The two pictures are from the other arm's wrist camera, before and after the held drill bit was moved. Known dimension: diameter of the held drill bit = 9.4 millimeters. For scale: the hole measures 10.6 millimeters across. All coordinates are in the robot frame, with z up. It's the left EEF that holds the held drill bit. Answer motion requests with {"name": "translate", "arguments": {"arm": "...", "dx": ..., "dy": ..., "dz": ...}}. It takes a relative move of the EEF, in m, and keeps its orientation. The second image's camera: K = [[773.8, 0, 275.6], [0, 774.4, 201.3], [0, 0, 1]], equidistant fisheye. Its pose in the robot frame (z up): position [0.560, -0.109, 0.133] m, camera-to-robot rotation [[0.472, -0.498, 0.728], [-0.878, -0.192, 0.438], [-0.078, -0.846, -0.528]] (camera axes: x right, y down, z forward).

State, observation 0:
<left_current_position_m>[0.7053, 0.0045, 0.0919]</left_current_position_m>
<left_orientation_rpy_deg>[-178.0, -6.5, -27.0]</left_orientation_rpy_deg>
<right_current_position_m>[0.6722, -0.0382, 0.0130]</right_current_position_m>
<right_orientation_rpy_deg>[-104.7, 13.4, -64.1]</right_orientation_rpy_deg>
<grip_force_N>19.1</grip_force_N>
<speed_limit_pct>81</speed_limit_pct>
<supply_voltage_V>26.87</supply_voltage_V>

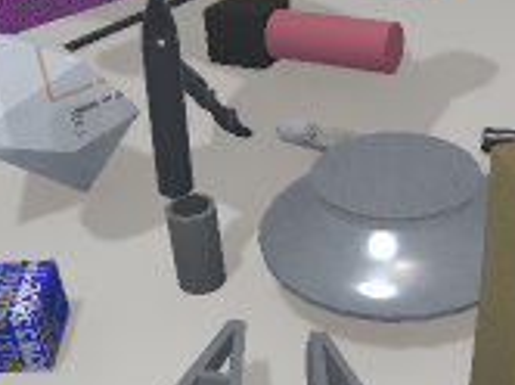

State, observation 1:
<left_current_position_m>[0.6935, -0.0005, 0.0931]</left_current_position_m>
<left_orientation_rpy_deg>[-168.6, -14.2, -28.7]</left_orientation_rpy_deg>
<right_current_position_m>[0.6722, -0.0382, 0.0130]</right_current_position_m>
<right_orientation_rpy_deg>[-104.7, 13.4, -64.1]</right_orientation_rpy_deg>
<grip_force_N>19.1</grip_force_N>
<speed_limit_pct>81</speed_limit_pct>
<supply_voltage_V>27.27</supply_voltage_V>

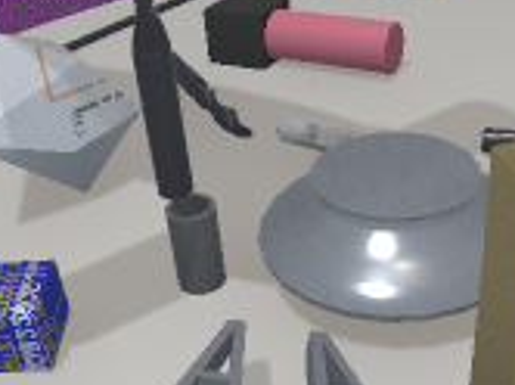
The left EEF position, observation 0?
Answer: [0.7053, 0.0045, 0.0919]
